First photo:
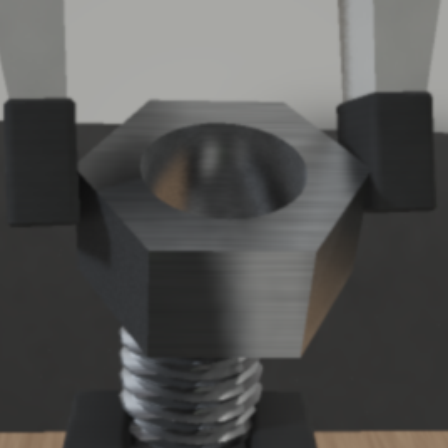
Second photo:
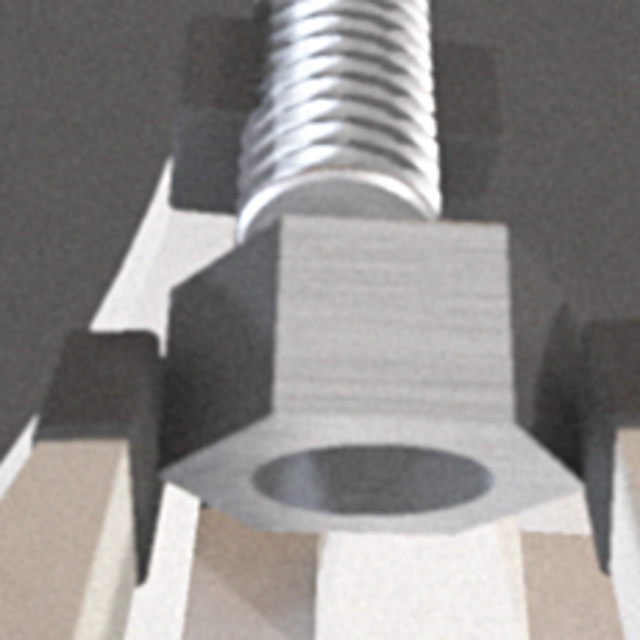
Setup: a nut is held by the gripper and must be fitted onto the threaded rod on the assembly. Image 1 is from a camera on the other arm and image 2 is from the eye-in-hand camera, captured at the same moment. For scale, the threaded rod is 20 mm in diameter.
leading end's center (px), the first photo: (216, 271)
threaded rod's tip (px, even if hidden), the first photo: (191, 311)
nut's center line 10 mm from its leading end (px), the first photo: (220, 212)
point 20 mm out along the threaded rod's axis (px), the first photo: (192, 171)
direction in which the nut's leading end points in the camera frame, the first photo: [-0.04, 0.81, 0.59]
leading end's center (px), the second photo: (374, 294)
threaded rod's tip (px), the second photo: (338, 247)
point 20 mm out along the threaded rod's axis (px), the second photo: (336, 425)
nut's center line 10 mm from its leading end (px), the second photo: (374, 401)
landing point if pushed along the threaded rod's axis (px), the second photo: (374, 247)
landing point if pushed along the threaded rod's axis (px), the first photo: (215, 310)
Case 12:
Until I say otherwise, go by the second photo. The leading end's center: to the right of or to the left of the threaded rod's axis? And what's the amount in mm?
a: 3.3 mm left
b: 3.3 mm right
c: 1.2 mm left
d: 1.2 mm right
b
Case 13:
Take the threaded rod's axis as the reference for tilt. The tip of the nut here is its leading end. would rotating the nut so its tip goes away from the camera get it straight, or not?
yes
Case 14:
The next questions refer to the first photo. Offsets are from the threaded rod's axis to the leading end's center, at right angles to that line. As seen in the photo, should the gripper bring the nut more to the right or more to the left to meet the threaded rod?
It should bring it more to the left.
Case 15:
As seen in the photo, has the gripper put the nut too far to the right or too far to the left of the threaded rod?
It has put it too far to the right.
